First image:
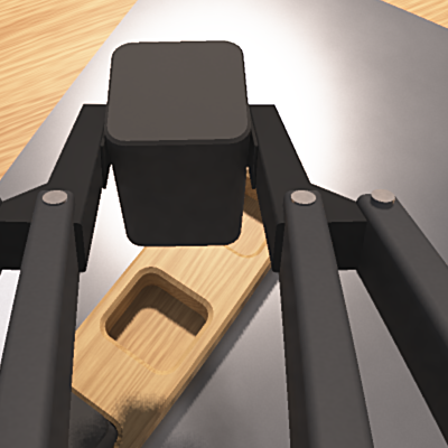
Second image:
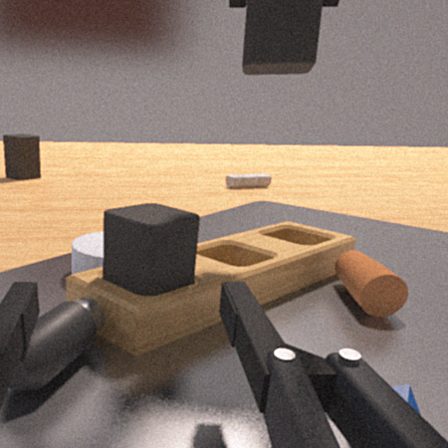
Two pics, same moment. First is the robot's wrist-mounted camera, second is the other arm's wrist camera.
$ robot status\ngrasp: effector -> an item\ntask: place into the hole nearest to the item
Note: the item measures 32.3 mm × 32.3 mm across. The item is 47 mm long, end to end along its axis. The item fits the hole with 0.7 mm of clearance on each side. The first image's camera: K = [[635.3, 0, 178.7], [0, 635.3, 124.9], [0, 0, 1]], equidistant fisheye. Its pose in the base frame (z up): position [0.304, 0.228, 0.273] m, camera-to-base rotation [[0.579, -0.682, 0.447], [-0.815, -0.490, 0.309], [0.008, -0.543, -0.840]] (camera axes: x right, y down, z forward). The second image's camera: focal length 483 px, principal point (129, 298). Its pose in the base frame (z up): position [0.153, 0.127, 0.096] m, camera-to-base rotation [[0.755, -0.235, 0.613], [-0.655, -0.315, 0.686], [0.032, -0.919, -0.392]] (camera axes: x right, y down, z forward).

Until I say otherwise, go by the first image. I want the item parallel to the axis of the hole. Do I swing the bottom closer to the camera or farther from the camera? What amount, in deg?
Farther, 6°
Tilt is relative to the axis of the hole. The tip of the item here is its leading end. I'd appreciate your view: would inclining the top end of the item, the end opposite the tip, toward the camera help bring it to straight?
Yes
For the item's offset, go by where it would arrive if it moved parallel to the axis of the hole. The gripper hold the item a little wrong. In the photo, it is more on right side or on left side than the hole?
Right side
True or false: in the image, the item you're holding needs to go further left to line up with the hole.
True
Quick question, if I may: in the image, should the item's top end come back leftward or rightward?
It should come back 2° rightward.
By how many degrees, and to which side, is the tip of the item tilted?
2° to the right
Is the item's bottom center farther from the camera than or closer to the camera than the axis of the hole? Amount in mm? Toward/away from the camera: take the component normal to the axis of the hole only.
Farther, 11 mm
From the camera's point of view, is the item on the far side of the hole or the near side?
The far side
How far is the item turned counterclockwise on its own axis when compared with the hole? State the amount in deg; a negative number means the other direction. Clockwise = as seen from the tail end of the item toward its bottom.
+35
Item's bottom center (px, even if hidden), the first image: (183, 198)
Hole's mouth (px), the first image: (156, 319)
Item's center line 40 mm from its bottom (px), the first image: (178, 107)
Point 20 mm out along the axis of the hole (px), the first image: (155, 305)
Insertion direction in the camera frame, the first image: [-0.01, 0.54, 0.84]
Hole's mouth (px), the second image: (233, 252)
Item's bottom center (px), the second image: (276, 69)
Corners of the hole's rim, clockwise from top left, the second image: (188, 249), (228, 239), (279, 254), (239, 267)
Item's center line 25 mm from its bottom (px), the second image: (282, 10)
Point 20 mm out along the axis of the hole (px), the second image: (238, 214)
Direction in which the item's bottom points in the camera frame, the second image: [-0.02, 0.96, 0.29]
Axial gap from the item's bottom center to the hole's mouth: 88 mm
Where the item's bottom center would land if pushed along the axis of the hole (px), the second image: (252, 247)
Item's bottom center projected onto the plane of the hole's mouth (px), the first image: (180, 292)
